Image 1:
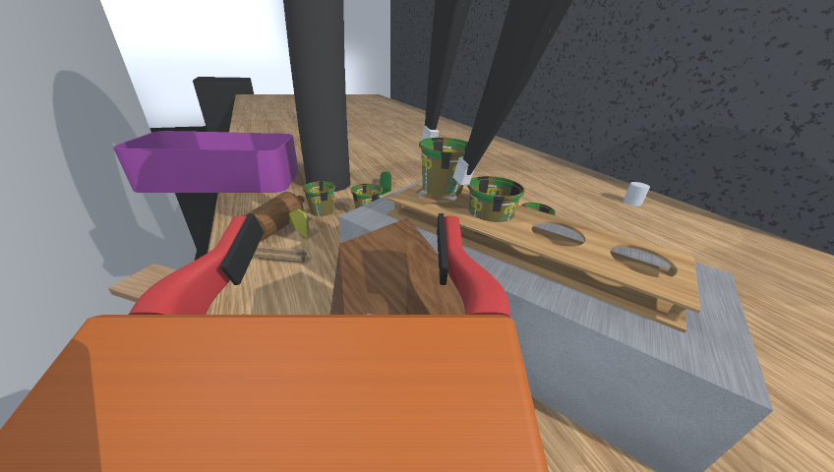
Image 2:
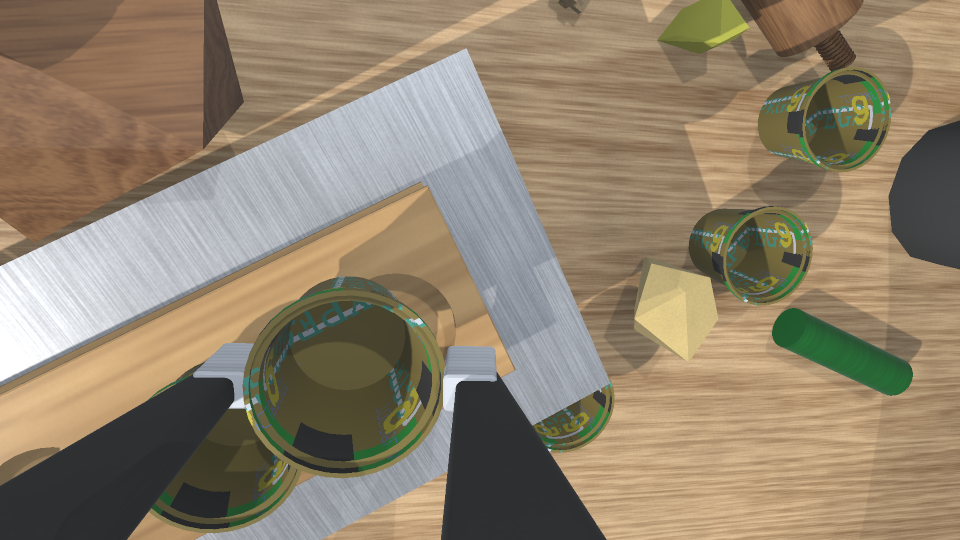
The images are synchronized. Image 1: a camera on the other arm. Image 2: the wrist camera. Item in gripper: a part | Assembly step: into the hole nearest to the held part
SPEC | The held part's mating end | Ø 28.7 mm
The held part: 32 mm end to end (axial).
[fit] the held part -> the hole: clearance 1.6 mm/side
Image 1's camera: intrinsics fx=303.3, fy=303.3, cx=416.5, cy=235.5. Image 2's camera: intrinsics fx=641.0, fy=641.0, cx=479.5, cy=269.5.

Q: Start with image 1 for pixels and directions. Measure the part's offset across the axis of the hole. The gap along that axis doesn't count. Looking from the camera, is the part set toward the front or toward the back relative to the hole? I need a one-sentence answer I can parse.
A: It is set toward the front.
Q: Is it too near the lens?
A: Yes
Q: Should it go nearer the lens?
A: No
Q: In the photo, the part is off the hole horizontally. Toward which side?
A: The right side
